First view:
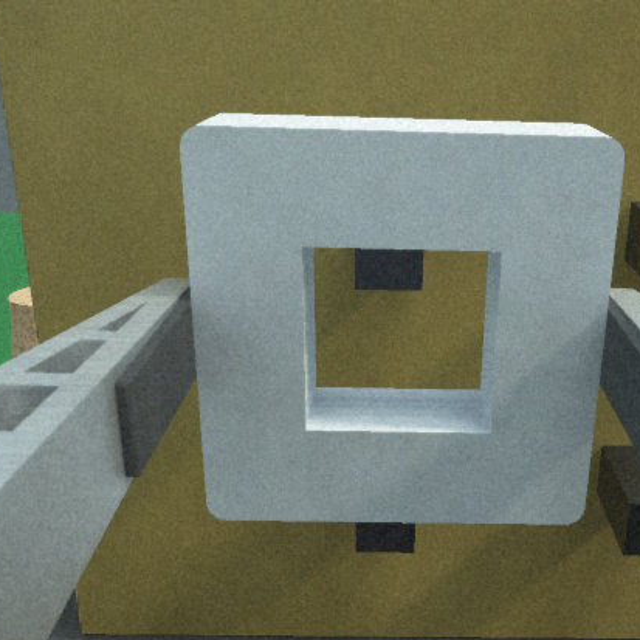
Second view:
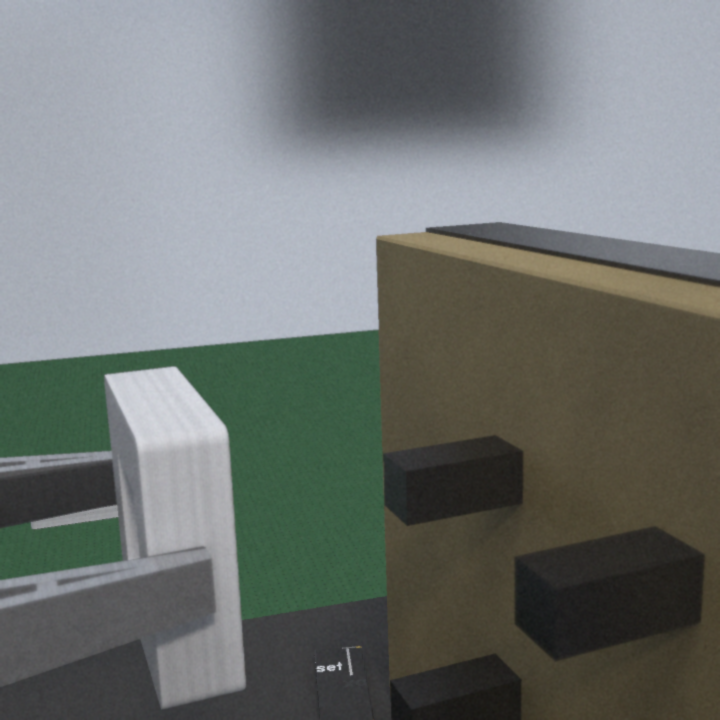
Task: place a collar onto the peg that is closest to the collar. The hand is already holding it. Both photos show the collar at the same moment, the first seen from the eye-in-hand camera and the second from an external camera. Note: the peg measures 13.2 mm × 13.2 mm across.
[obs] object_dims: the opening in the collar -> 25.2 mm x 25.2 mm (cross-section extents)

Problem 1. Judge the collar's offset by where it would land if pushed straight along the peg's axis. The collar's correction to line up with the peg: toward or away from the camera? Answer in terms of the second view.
Away
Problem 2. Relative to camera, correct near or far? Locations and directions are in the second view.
Far
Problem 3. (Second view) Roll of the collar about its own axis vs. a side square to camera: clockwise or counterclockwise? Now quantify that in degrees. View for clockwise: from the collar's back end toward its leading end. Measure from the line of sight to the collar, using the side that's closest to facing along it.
Clockwise, 23°
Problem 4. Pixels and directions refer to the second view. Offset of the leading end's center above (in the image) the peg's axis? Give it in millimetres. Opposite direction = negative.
1.8
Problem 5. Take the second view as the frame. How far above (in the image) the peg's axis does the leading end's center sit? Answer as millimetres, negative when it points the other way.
1.8
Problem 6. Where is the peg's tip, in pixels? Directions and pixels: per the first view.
(389,257)
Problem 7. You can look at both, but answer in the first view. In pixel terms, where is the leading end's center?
(400,309)
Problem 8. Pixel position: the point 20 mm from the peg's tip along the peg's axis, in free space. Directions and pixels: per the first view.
(388,284)
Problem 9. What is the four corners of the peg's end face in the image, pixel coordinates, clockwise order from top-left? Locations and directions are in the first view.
(355,221), (424,223), (422,290), (355,289)
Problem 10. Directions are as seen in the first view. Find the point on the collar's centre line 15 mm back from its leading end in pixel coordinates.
(400,341)
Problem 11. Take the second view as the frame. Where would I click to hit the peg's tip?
(394,489)
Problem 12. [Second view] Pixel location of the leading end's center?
(207,514)
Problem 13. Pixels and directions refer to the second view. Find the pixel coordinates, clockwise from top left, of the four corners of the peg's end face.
(383,453), (405,471), (407,526), (384,505)
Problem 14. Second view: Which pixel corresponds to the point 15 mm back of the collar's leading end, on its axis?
(135,526)
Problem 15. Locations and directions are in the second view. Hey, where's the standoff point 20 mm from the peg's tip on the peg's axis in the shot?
(312,503)
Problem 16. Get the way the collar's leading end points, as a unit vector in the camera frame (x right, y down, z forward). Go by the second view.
[0.93, -0.12, 0.34]
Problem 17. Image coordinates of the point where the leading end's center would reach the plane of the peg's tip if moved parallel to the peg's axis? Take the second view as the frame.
(397,480)
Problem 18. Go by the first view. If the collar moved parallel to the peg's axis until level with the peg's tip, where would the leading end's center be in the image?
(399,243)
